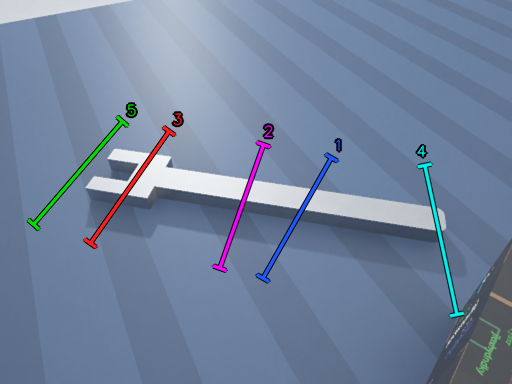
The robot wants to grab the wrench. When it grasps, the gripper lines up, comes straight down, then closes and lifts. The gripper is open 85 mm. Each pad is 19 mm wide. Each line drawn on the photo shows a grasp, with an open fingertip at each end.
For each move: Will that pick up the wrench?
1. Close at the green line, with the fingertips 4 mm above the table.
No
